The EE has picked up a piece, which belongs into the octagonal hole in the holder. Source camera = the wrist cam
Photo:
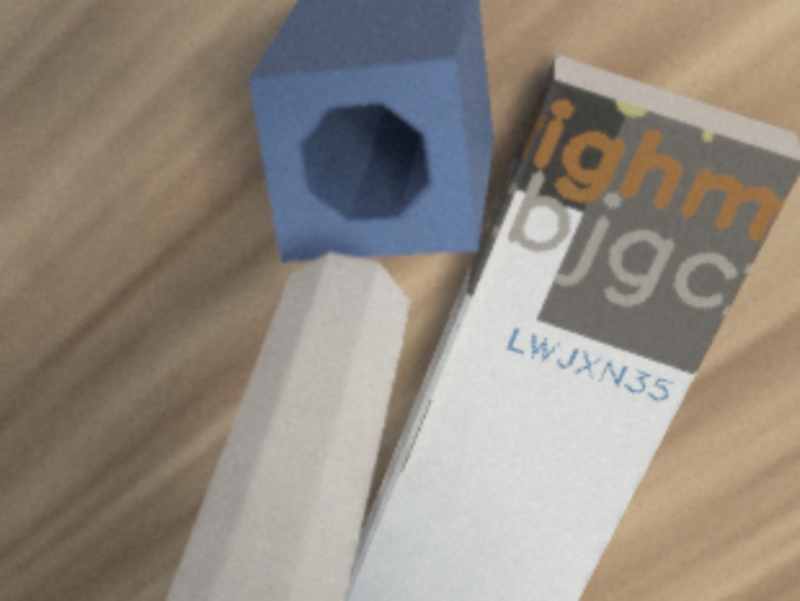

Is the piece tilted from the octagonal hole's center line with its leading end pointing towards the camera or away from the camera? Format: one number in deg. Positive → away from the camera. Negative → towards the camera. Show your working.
If it were straight, the piece would be seen about 30° from end-on
It's seen about 33° from end-on
Its rear end leans 33 - 30 = 3° away from the camera, so its leading end points towards the camera
Answer: -3

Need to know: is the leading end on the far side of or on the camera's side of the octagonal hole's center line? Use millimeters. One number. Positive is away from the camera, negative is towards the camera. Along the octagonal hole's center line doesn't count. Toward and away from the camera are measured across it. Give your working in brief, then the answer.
Leading end at [347, 304], octagonal hole at [364, 165]
Gap along the axis ≈ 8.0 mm
Pushed straight in, it lands at [360, 261]
Its miss has a component of 92.5 px away from the camera
Scale that way ≈ 10.57 px/mm
Offset = 92.5 / 10.57 = 8.8 mm
Answer: +8.8
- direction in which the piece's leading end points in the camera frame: [0.23, -0.47, 0.85]
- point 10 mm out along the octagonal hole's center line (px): [346, 215]
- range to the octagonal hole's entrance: 11.9 cm
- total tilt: 3°
